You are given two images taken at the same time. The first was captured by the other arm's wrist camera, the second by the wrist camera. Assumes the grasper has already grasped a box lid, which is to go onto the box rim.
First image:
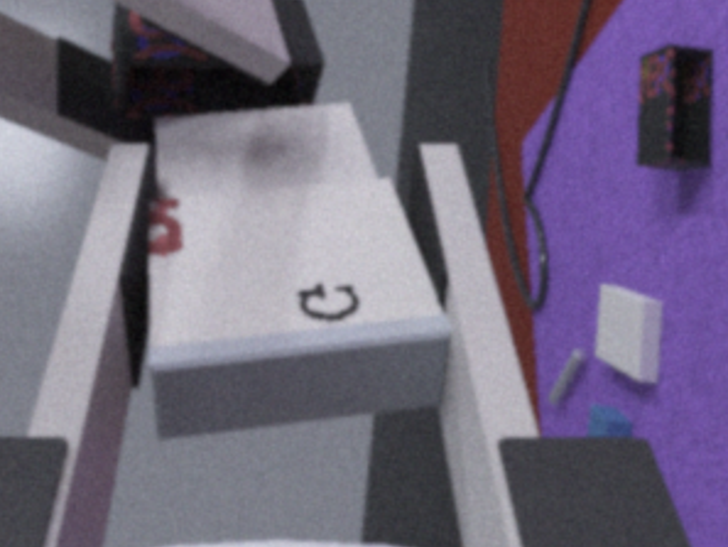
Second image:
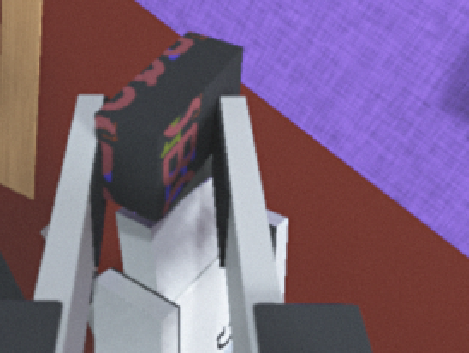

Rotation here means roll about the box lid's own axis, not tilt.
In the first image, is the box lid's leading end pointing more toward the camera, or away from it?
toward
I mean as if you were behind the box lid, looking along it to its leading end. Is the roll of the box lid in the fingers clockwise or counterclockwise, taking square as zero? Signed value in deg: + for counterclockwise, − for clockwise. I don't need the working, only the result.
-30
